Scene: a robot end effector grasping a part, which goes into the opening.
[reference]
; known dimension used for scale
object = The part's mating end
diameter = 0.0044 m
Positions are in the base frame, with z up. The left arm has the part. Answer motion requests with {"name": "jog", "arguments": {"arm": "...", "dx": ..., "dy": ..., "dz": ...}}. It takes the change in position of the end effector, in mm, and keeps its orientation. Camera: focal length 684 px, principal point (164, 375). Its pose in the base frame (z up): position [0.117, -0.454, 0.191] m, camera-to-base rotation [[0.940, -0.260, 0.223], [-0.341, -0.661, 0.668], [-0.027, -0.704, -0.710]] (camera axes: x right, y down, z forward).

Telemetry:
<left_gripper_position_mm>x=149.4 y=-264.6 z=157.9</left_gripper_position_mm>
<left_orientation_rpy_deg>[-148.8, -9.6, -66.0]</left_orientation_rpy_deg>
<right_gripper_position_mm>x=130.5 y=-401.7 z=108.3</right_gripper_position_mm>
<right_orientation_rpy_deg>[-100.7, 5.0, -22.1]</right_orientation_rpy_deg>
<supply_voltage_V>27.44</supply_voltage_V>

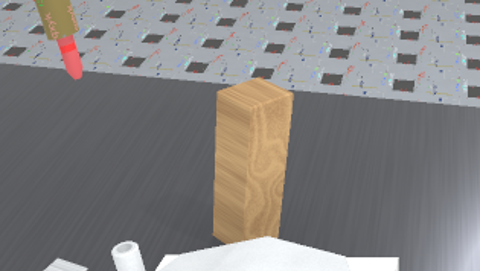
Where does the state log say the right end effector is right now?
x=130.5 y=-401.7 z=108.3
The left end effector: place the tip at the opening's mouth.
{"name": "jog", "arguments": {"arm": "left", "dx": 5.6, "dy": -12.3, "dz": -47.4}}
